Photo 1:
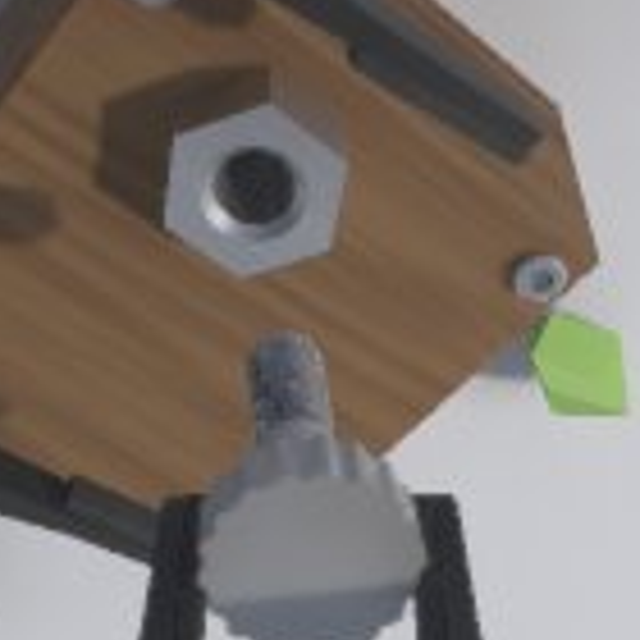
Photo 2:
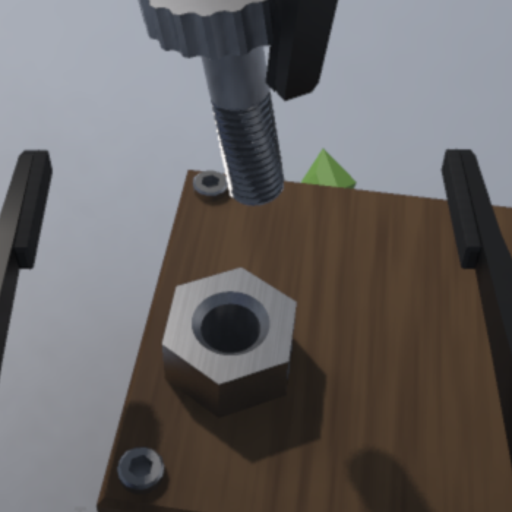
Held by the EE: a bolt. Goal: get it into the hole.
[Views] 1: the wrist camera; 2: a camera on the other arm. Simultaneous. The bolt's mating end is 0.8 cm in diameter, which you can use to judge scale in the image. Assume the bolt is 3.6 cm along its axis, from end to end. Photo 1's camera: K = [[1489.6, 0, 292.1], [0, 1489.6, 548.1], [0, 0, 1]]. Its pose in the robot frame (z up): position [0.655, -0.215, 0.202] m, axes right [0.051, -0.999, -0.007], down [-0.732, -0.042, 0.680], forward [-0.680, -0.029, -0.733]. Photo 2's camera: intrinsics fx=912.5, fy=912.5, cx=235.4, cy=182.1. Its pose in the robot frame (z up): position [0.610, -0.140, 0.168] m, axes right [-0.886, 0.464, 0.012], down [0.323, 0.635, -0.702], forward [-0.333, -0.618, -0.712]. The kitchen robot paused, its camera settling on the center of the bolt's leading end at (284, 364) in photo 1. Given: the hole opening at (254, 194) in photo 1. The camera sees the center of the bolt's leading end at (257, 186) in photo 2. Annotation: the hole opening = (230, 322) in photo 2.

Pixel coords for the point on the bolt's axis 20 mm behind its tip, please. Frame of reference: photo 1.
(298, 466)

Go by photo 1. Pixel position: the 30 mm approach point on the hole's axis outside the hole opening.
(245, 350)

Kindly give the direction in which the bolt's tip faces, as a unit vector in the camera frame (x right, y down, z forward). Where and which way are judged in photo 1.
[-0.07, -0.57, 0.82]

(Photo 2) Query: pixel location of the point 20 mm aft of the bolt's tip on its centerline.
(237, 76)

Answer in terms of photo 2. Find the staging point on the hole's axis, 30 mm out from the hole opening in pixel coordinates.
(232, 186)

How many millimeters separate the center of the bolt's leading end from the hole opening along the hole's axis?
23.5 mm

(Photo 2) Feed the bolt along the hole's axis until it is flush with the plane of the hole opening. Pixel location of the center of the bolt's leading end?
(253, 290)

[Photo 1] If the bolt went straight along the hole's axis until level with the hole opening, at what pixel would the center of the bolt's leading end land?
(286, 243)

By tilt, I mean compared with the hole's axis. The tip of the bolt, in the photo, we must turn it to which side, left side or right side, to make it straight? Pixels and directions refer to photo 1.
right

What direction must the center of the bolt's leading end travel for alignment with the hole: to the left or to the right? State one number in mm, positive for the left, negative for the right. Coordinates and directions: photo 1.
3.9

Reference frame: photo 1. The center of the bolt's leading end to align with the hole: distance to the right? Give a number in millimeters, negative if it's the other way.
-3.9

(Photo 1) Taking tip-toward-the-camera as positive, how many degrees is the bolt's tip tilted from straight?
-8 degrees

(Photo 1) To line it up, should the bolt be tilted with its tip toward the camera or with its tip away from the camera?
Tilt it 8° with its tip toward the camera.

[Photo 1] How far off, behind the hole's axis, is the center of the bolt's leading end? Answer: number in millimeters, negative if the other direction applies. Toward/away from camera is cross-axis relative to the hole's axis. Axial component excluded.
6.1

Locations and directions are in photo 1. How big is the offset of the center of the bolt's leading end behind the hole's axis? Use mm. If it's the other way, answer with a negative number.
6.1
